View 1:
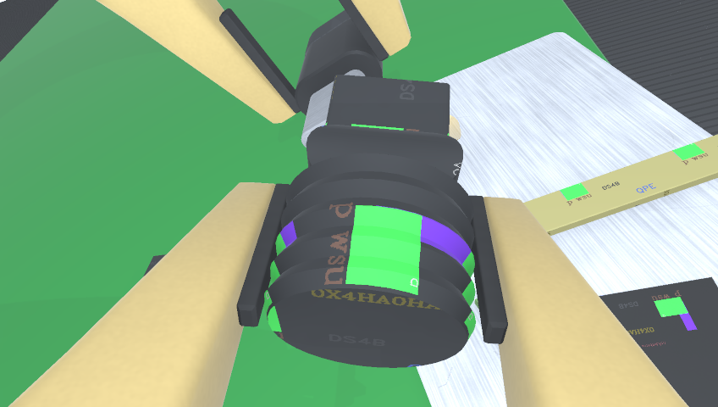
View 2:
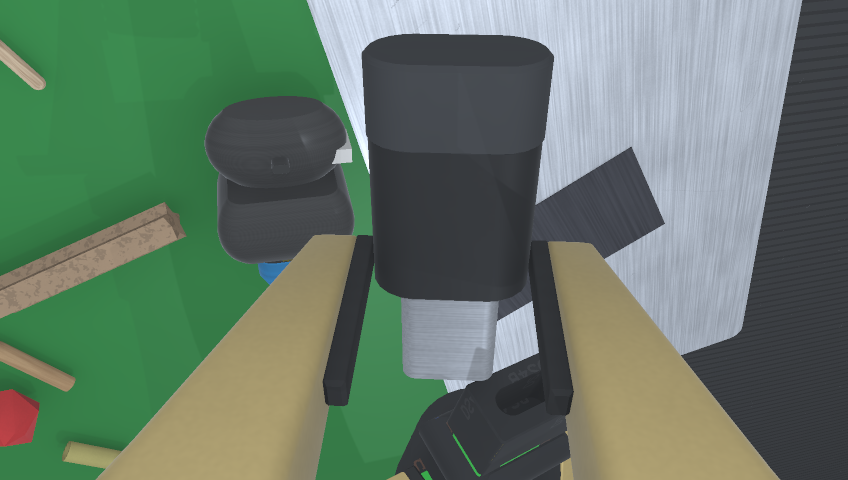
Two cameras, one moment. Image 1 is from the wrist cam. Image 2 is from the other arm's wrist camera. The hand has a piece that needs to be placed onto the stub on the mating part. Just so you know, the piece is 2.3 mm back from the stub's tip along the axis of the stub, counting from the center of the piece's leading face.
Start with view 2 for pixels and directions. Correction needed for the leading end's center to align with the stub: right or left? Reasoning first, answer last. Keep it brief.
Leading end at (533, 389), stub at (447, 374)
Gap along the axis ≈ 2.3 mm
Pushed straight on, it lands at (535, 379)
Its miss has a component of 87.8 px right
Scale that way ≈ 6.27 px/mm
Offset = 87.8 / 6.27 = 14.0 mm
So: left
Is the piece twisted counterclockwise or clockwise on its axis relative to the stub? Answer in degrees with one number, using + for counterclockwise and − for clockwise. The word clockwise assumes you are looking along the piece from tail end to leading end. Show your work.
Across its leading end, its midline runs from (514, 362) to (553, 418)
Matched to the stub, that would run from (532, 361) to (535, 420)
So it's rolled about 35° clockwise
So: -35
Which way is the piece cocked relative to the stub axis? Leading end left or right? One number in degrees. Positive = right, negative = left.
15
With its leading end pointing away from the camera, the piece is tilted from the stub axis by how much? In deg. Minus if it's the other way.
-11
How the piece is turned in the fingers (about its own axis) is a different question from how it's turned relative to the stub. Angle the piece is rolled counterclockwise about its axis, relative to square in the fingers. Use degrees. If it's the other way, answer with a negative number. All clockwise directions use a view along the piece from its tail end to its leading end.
0
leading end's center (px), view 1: (390, 99)
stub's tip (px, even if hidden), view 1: (331, 131)
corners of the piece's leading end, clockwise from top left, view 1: (334, 72), (450, 82), (442, 124), (336, 115)
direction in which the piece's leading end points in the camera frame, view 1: [0.11, -0.81, 0.58]
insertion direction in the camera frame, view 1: [0.03, -0.60, 0.80]
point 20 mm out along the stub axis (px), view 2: (445, 453)
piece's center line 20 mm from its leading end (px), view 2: (496, 443)
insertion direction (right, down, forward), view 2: [0.00, -0.82, -0.57]
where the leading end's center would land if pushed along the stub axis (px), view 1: (390, 94)
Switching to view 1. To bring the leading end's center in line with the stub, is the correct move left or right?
left
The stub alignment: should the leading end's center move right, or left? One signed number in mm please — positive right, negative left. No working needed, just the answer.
-11.0
